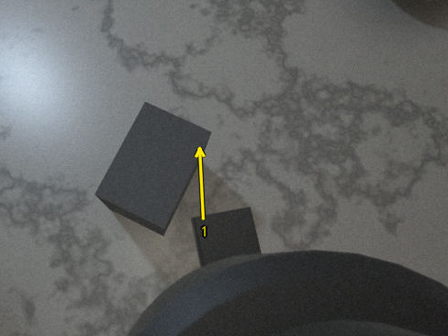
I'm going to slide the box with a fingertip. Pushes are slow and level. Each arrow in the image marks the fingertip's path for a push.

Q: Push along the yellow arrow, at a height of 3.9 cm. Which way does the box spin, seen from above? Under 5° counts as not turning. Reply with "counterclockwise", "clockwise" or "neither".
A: counterclockwise
